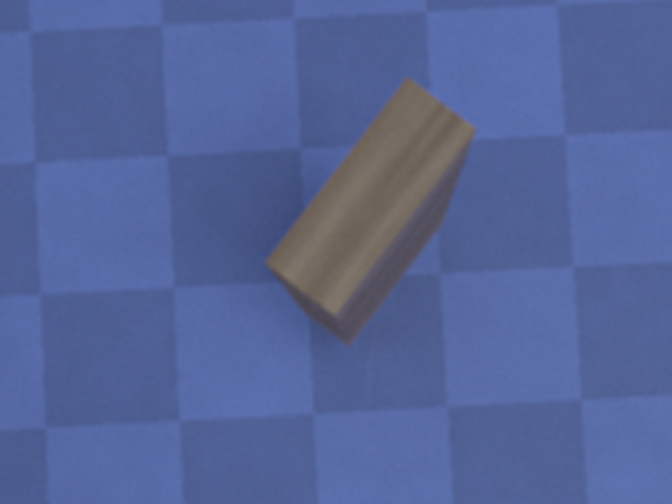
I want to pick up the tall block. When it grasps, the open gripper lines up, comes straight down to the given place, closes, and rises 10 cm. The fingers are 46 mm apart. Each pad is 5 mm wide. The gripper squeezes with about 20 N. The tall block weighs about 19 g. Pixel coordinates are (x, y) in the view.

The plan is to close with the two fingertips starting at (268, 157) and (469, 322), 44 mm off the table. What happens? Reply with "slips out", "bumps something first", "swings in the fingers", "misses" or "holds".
holds
